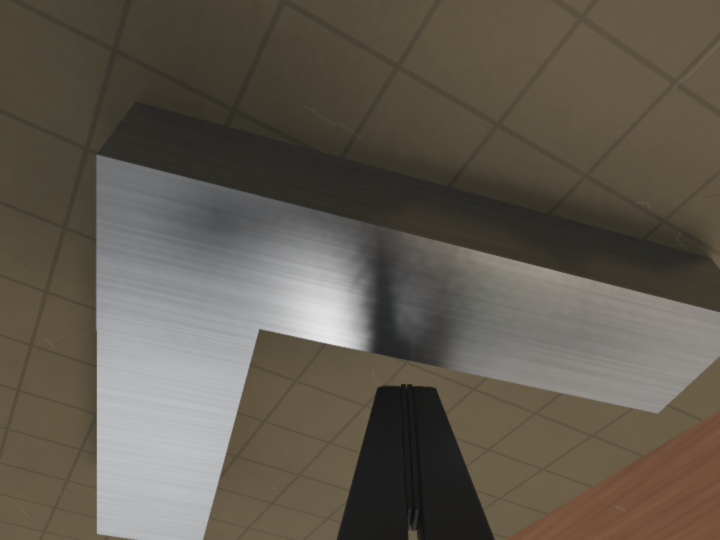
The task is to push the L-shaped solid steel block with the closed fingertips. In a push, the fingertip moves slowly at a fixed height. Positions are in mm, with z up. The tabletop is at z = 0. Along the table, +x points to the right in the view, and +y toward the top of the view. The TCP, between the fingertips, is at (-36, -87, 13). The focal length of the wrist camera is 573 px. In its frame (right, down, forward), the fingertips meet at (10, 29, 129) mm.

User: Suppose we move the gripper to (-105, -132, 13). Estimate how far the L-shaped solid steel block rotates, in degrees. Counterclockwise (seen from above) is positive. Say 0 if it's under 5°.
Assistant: -14

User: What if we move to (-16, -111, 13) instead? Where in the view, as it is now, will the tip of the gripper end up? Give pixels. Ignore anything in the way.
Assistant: (481, 455)
